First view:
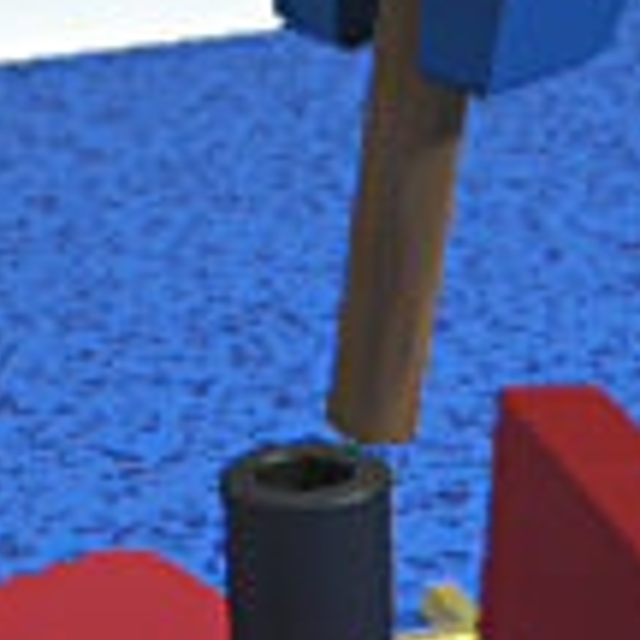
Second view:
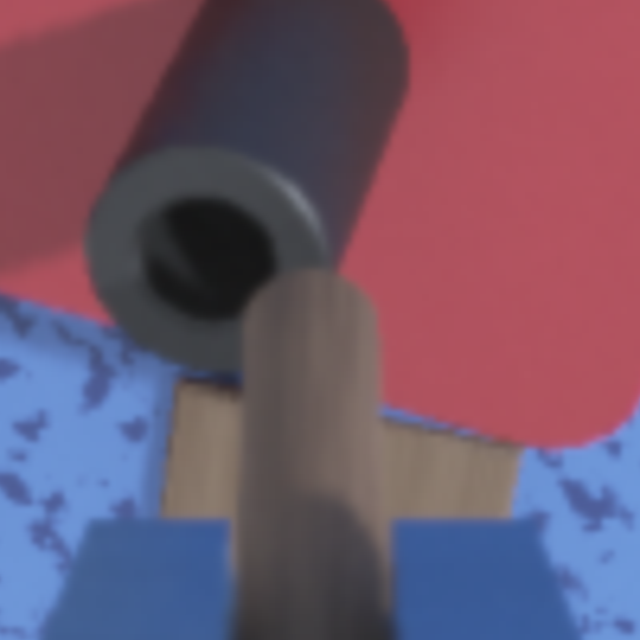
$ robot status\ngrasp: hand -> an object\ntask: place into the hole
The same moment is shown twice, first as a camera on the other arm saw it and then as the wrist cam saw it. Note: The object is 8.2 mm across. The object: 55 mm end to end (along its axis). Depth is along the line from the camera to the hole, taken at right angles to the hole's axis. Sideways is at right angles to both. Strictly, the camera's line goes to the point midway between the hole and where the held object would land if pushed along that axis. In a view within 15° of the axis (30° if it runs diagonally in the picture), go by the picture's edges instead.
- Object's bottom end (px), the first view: x=369, y=426
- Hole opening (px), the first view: x=304, y=469
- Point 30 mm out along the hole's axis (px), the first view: x=294, y=158
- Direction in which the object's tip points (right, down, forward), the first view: [-0.02, 0.85, 0.52]
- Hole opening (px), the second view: x=205, y=265
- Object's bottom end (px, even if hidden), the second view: x=311, y=324
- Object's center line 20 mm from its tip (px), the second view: x=311, y=497
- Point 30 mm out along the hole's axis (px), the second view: x=92, y=512
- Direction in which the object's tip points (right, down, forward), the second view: [0.00, -0.58, 0.82]
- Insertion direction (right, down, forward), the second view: [0.18, -0.56, 0.81]
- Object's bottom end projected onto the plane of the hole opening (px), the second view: x=330, y=276
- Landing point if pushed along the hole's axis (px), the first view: x=370, y=490

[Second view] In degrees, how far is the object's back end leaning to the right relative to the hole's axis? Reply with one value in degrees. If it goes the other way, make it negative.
10

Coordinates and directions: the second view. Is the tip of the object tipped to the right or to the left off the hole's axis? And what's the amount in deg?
10° left
